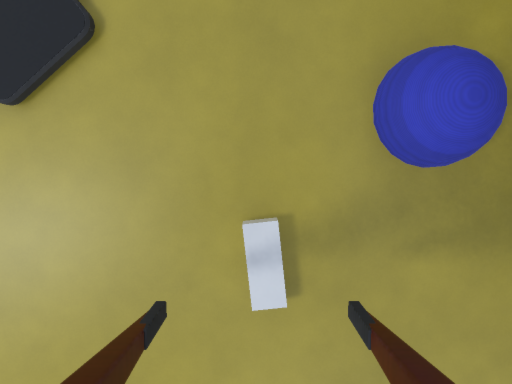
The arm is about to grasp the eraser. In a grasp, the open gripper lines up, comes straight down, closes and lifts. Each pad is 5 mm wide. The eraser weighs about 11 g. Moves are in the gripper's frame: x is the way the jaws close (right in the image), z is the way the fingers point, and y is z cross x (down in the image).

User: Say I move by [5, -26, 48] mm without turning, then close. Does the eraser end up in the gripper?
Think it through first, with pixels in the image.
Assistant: Open fingertips: [199, 230] and [332, 230]
Their height above the table: 4 mm
Way in: clear.
The fingers overlap it by 7 mm from their tips.
Width at the pads: 21 mm
Once gripped, the pads press on it head-on.
Weight: about 11 g
Center of mass: [264, 263], 20 mm horizontally from the middle of where it's gripped
The pads can hold that.
Answer: Yes

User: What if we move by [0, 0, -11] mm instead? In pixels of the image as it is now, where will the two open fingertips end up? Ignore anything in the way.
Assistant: [158, 322] and [356, 322]

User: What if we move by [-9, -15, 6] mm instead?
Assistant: [150, 273] and [325, 273]
